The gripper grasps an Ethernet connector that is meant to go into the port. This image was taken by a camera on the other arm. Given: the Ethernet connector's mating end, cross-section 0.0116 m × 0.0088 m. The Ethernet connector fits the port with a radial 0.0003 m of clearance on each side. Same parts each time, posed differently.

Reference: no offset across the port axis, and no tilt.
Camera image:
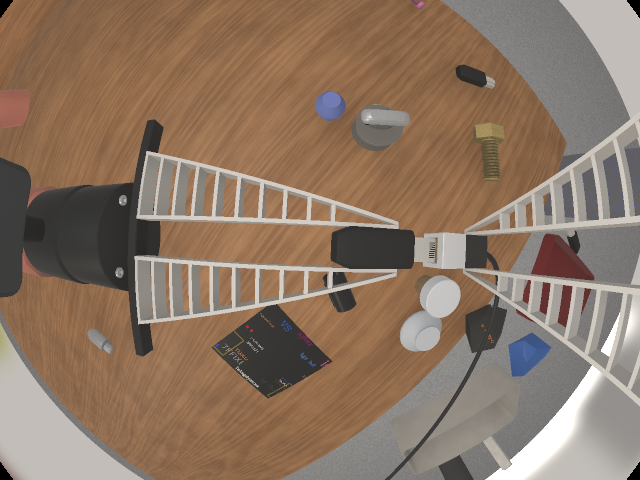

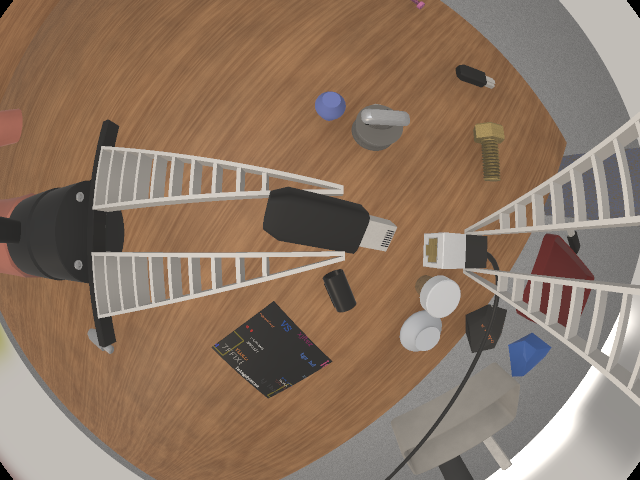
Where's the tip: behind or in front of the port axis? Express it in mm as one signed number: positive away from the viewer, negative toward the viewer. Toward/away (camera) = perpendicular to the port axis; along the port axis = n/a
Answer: -7.2

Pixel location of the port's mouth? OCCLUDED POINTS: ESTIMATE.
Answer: (432, 250)

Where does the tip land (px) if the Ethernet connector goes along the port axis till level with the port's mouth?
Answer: (442, 239)
